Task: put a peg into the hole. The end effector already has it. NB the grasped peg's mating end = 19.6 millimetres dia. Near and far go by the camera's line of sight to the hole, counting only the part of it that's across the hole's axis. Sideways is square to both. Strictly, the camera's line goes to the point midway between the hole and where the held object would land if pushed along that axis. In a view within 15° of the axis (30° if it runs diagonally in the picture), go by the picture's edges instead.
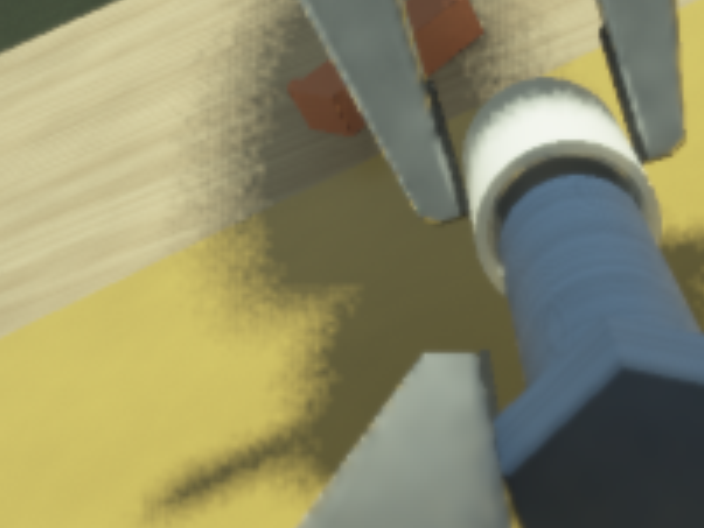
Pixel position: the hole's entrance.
[568, 230]
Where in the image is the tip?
[572, 242]
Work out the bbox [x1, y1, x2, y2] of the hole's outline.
[493, 158, 642, 299]
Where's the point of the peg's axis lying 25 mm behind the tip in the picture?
[596, 311]
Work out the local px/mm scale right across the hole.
7.5
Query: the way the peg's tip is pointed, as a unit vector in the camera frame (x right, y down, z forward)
[-0.01, -0.38, 0.92]
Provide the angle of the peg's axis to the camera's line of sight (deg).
20
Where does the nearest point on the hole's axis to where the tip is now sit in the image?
[572, 242]
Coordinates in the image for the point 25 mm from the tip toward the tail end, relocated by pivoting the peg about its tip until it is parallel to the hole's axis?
[596, 311]
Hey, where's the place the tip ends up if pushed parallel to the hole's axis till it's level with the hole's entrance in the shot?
[568, 230]
